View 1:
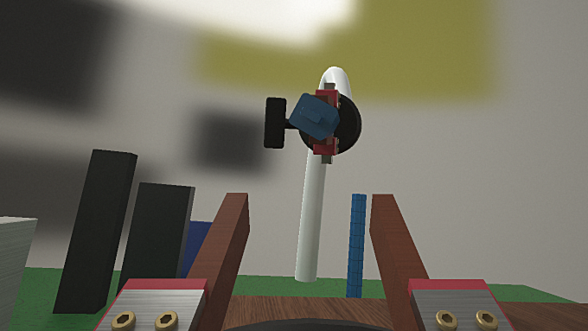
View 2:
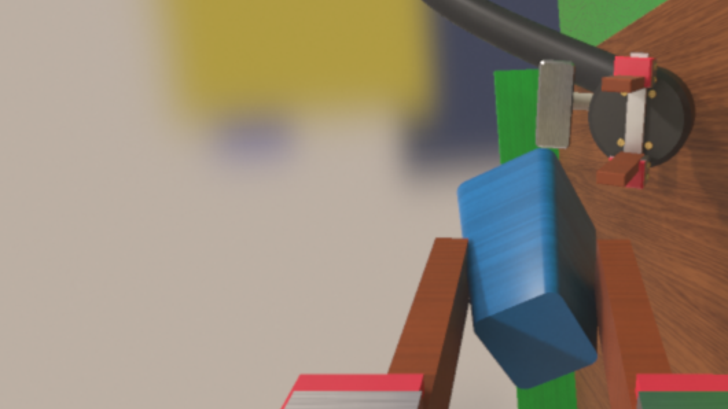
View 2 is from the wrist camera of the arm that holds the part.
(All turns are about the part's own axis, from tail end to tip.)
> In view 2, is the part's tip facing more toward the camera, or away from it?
Away
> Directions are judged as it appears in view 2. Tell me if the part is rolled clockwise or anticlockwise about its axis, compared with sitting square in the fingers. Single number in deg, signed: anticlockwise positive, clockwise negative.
27
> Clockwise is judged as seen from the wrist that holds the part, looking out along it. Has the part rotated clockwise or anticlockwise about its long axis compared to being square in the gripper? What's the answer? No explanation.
Anticlockwise
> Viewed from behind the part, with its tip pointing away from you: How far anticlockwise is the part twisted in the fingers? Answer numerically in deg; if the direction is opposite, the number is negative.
27
